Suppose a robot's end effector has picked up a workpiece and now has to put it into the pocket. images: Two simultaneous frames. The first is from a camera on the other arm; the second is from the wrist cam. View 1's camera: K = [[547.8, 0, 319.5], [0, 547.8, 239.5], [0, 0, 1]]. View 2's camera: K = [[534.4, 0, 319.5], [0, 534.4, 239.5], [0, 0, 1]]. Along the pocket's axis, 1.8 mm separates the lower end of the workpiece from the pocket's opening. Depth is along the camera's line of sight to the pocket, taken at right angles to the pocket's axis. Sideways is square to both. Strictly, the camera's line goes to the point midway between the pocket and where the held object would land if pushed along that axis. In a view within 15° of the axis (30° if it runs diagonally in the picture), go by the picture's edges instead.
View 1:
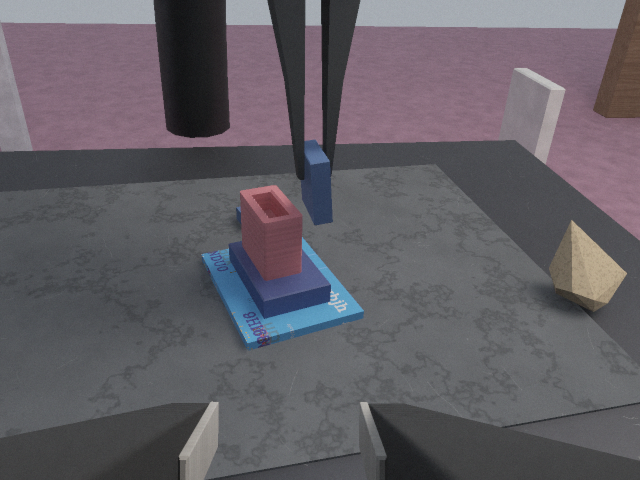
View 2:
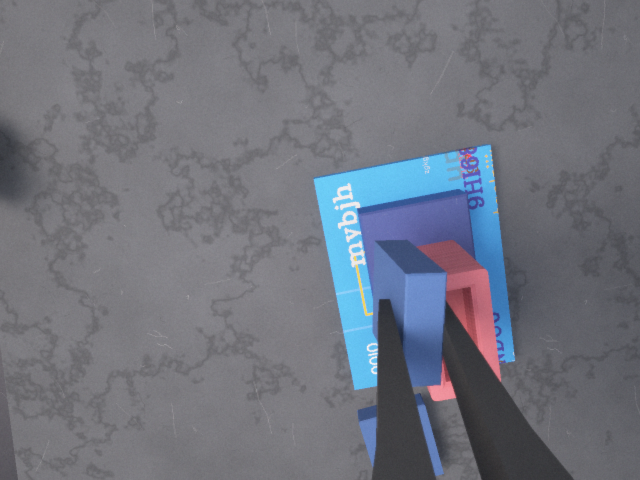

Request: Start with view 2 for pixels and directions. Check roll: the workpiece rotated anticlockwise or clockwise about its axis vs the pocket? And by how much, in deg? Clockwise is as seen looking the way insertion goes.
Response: 11 degrees clockwise
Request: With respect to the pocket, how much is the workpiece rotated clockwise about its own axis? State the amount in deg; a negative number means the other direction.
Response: 11
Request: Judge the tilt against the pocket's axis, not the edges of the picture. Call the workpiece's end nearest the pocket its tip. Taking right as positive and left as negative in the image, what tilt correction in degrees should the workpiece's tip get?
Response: 5°
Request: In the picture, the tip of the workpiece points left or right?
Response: left
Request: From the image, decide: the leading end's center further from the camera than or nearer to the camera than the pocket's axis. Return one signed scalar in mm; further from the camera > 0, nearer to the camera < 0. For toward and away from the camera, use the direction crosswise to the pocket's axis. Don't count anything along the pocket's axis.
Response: -27.4
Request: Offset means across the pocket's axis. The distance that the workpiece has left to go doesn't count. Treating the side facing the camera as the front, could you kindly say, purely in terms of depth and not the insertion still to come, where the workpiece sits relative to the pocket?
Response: In front of it
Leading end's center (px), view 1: (317, 211)
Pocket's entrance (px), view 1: (270, 203)
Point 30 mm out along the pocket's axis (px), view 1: (269, 154)
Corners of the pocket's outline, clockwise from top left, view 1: (251, 193), (270, 190), (290, 213), (269, 217)
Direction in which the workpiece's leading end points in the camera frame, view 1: [0.05, 0.83, 0.55]
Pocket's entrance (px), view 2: (458, 337)
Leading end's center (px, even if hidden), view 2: (389, 286)
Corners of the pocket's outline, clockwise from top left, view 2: (433, 295), (471, 287), (483, 377), (446, 383)
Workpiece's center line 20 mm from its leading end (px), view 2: (406, 308)
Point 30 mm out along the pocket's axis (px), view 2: (488, 382)
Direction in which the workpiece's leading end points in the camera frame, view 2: [-0.11, -0.22, 0.97]
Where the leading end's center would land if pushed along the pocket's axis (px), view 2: (388, 284)
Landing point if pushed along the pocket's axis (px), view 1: (316, 214)
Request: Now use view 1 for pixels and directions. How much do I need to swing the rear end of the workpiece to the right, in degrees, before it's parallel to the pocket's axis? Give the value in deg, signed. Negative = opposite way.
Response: 5
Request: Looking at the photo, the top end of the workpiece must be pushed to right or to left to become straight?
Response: right
